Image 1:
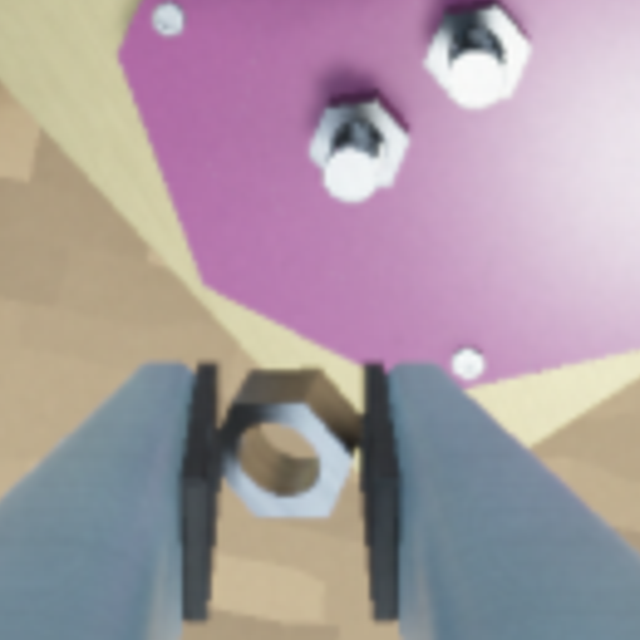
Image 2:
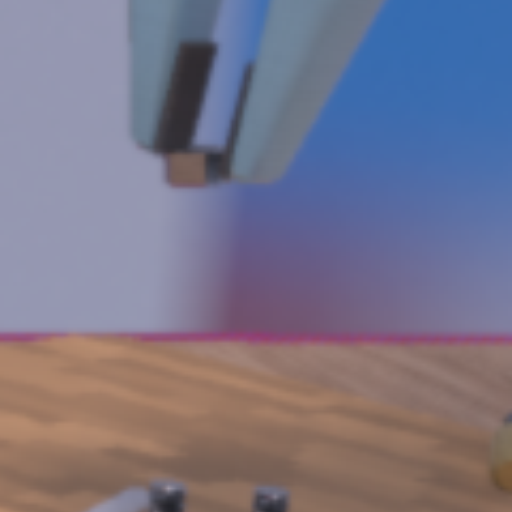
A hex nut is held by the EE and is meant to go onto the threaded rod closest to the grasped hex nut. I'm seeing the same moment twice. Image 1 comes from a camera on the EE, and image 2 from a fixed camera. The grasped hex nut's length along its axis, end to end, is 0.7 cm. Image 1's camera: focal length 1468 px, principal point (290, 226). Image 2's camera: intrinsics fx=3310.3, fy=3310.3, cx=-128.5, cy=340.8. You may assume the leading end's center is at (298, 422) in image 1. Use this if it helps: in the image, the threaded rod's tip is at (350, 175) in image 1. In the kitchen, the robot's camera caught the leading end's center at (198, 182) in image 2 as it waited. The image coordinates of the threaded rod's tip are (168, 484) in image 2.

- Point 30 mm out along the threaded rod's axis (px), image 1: (327, 260)
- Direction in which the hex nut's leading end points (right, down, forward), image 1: [0.28, -0.42, 0.86]
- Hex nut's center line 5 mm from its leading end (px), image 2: (197, 158)
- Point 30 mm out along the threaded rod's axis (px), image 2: (184, 343)
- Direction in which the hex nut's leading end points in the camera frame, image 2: [0.08, 0.98, 0.17]
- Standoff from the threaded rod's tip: 64 mm
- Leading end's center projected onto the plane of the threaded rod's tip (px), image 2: (165, 487)
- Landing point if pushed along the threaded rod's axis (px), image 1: (356, 195)
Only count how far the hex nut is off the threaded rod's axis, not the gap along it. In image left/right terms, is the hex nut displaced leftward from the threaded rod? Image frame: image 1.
No
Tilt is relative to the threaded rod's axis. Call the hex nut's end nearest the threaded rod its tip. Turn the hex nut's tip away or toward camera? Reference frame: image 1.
away
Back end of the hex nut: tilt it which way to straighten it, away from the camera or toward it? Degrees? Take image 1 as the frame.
Toward the camera, 6°
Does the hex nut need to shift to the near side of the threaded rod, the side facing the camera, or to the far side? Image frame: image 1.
near
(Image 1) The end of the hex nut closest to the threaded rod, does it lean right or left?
It leans right.
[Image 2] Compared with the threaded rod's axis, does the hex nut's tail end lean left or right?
Left
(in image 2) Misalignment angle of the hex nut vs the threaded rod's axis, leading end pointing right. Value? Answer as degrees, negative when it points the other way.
10
